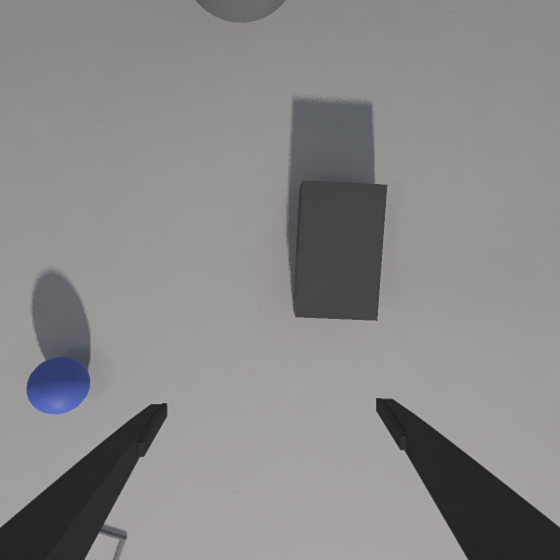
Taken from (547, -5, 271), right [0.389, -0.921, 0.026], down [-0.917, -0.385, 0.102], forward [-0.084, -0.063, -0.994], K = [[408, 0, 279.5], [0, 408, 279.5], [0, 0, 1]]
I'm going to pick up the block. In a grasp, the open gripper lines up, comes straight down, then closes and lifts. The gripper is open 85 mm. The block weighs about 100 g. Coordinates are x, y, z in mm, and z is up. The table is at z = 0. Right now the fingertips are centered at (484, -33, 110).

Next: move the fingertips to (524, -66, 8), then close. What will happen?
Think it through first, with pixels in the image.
Open fingertips: (276, 307) and (405, 305)
Their height above the table: 8 mm
Way in: clear.
The fingers overlap it by 20 mm from their tips.
Width at the pads: 49 mm
Once gripped, the pads press on it head-on.
Weight: about 100 g
Center of mass: (337, 251), 37 mm horizontally from the middle of where it's gripped
The pads can hold that.
Answer: It's held firmly, and lifts cleanly.

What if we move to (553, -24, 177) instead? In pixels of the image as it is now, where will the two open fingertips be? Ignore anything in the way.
(169, 246) and (535, 241)
